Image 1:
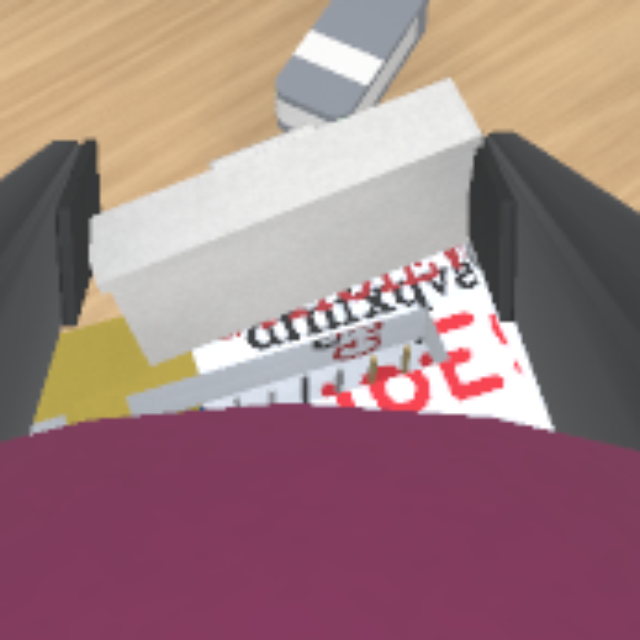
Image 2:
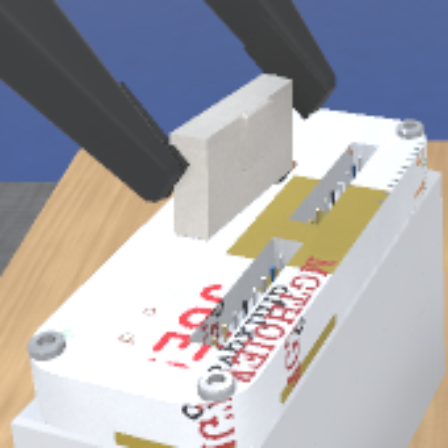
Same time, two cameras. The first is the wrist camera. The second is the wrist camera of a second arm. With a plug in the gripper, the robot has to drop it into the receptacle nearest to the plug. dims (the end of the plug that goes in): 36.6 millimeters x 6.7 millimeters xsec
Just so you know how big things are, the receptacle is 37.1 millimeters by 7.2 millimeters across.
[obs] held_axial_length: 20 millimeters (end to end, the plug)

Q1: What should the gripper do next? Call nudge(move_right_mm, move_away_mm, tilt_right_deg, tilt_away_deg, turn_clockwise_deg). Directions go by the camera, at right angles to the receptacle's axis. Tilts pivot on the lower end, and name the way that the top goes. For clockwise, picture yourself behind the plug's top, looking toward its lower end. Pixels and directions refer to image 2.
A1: nudge(0.8, 2.2, -4, -7, 1)

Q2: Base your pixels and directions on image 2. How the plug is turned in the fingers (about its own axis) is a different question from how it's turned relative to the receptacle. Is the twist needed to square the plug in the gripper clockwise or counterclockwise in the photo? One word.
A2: clockwise

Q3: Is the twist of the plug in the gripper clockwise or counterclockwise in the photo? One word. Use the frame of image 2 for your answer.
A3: counterclockwise
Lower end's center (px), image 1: (306,275)
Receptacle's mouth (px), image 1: (288,378)
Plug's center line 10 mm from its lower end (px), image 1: (292,228)
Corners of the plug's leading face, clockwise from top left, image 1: (133,312), (455,186), (482,237), (151,367)
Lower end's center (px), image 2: (237,200)
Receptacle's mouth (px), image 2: (249,288)
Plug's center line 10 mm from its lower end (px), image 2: (237,151)
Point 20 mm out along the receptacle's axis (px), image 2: (241,201)
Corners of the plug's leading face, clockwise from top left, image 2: (174,235), (262,165), (292,170), (208,241)
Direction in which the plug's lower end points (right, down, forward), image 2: [-0.03, 0.98, 0.22]
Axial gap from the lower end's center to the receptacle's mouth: 0.0215 m
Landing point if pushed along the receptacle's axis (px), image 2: (245,295)
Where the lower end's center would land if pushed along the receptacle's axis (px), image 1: (306,369)

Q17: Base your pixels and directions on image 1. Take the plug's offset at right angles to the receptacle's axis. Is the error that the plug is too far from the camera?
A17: Yes

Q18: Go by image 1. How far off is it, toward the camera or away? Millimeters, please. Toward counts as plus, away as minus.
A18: -1.1 mm
